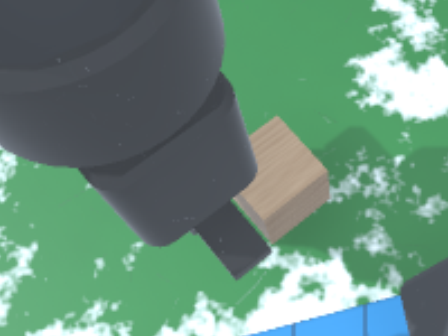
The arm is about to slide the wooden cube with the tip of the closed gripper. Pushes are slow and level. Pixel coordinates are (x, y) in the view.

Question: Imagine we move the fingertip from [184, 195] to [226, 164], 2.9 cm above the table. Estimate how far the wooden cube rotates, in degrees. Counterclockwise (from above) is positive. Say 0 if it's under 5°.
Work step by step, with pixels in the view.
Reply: In the view, it goes mostly right.
The center of mass is at [274, 181]. Projected to the push's height, it's at [271, 171].
The push's line passes above the center of mass.
Pushing right, above the center of mass, turns it clockwise.
Answer: -11
